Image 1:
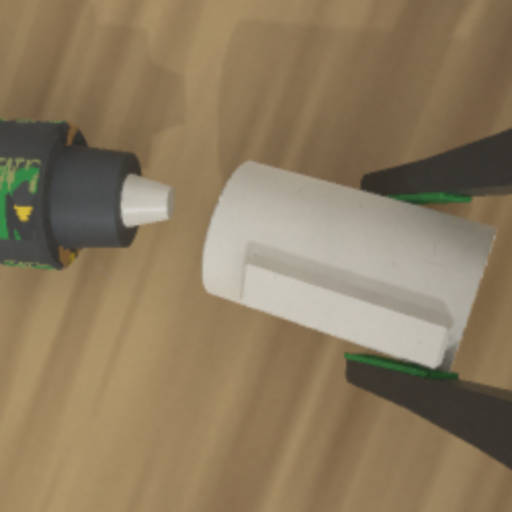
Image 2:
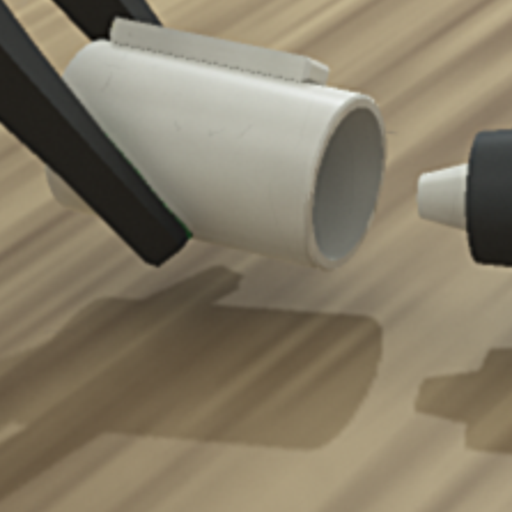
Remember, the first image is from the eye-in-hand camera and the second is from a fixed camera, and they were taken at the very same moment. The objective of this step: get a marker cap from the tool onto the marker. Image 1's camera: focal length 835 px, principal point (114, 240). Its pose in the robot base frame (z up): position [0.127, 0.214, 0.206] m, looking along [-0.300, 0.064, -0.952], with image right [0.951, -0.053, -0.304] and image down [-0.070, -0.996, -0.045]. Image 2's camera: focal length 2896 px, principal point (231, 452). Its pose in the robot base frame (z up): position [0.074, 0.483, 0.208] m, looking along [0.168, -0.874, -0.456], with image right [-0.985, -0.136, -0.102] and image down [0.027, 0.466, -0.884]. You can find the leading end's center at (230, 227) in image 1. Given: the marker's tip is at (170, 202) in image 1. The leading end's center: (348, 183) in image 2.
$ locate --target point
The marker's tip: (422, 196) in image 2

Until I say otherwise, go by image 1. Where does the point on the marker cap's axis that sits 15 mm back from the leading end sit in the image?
(345, 262)

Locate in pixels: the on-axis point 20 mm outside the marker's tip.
(328, 212)

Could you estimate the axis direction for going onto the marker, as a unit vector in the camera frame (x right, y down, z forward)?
[-0.95, -0.08, 0.31]

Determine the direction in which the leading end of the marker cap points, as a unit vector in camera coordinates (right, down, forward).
[-0.87, -0.29, 0.40]

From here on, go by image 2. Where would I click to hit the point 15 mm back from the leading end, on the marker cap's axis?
(214, 153)

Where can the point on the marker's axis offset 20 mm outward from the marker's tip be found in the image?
(224, 193)

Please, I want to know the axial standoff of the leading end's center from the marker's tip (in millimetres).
8.0

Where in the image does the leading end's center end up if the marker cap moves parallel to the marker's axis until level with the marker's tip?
(428, 185)

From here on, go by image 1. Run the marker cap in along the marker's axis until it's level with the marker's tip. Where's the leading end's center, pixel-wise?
(168, 223)

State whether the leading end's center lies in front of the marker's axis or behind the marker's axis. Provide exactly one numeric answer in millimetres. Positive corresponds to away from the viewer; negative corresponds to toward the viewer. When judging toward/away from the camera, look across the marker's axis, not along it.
-0.3

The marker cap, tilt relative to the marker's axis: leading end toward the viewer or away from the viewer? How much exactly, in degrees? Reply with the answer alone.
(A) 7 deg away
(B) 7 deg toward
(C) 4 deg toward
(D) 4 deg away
A

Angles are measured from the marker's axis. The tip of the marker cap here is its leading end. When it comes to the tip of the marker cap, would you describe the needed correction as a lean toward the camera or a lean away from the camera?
Toward

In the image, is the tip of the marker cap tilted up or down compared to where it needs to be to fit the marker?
up

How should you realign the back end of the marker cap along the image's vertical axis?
Tilt it up

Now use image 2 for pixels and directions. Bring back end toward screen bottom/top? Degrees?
Toward screen bottom, 11°

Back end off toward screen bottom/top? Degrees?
Toward screen top, 11°
